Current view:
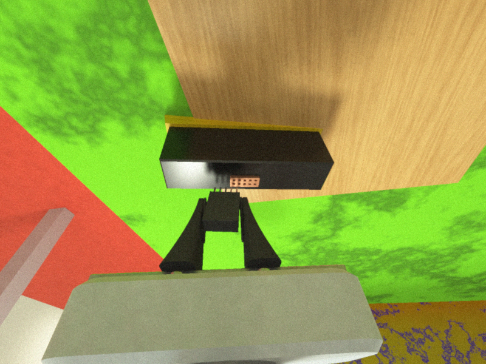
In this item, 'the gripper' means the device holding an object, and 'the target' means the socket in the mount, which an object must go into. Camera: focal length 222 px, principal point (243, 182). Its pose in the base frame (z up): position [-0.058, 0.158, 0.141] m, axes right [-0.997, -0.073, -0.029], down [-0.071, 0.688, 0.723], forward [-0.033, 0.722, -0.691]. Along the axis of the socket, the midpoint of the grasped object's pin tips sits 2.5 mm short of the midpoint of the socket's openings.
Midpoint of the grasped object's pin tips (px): (226, 190)
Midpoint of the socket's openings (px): (244, 182)
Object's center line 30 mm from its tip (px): (221, 219)
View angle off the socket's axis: 46.9 deg
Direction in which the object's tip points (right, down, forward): [0.02, -0.49, 0.87]
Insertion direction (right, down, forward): [-0.05, -0.73, 0.69]
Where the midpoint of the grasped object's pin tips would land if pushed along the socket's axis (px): (226, 187)
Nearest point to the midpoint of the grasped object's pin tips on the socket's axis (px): (244, 185)
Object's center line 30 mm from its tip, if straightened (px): (226, 230)
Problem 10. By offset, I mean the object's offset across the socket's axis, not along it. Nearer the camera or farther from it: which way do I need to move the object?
Nearer the camera.
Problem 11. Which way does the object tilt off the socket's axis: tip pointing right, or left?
Right
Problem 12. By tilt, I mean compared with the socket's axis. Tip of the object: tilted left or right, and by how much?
Right by 3.8°
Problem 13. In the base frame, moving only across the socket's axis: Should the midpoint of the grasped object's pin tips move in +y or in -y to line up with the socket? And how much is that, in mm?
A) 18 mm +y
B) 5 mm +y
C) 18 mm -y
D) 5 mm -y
D
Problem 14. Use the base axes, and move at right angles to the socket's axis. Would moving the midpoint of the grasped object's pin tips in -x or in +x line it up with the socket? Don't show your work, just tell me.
-x
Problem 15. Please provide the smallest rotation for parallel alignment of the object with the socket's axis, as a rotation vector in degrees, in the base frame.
[-17, -5, -1]
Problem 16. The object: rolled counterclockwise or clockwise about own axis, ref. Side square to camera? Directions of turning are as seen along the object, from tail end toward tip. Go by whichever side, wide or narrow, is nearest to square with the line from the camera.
Counterclockwise
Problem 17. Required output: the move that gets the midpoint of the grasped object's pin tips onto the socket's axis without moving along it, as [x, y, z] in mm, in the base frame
[-11.9, -5.2, -1.0]
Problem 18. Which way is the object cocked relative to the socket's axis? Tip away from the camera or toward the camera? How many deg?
Away, 17.3 deg
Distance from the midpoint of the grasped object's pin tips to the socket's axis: 13 mm
